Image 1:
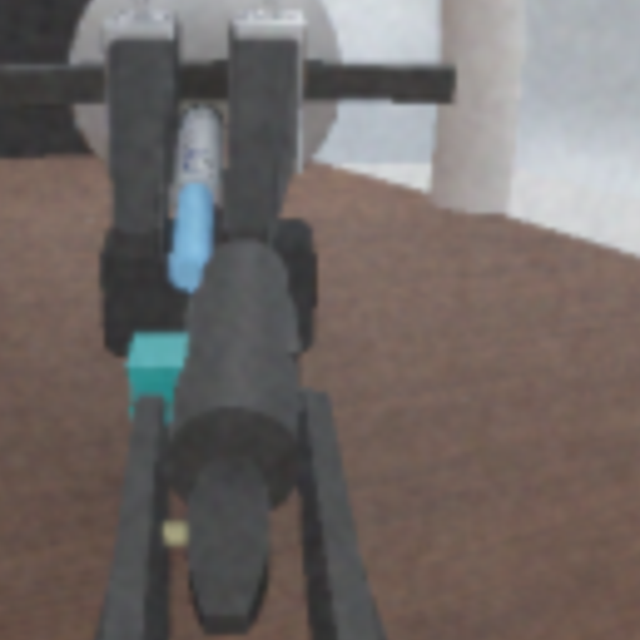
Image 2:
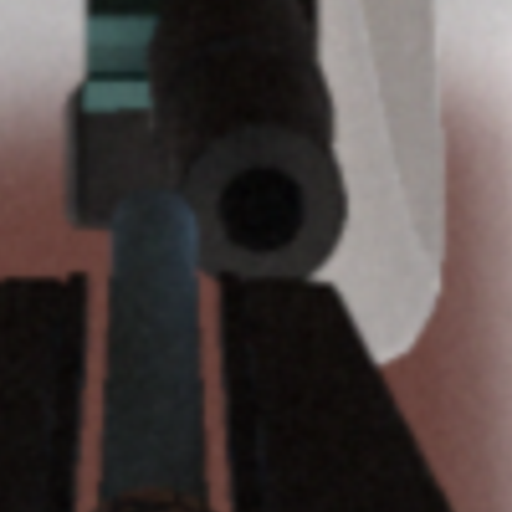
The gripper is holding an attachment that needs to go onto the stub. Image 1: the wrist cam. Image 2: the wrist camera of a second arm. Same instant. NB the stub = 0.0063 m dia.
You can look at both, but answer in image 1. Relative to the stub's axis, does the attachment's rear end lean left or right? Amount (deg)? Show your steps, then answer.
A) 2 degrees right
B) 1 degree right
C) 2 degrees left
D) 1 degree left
Leading end at (243, 279)
50 mm back along its center line: (233, 461)
If it were straight, that would be at (251, 452)
The difference has a component of 18.3 px left
At about 8.72 px/mm, that's 18.3 / 8.72 = 2.1 mm
Its rear end leans asin(2.1 / 50) = 2° that way, so its leading end points right
Final answer: C

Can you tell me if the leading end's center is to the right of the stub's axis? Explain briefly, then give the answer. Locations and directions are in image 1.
Leading end at (243, 279), stub at (190, 274)
Gap along the axis ≈ 2.9 mm
Pushed straight on, it lands at (243, 272)
Its miss has a component of 53.3 px right
Scale that way ≈ 6.42 px/mm
Offset = 53.3 / 6.42 = 8.3 mm
Final answer: Yes

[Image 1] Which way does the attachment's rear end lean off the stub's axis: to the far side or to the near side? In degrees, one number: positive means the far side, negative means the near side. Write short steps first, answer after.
If it were straight, the attachment would be seen about 23° from end-on
It's seen about 25° from end-on
Its rear end leans 25 - 23 = 2° to the far side, so its leading end points to the near side
Final answer: 2
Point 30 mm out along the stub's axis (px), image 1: (184, 364)
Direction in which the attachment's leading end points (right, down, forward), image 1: [-0.09, -0.48, 0.87]
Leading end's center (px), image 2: (261, 209)
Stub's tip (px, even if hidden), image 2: (153, 224)
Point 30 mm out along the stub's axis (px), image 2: (153, 62)
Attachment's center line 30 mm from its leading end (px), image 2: (227, 46)
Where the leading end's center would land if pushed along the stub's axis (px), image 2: (264, 228)
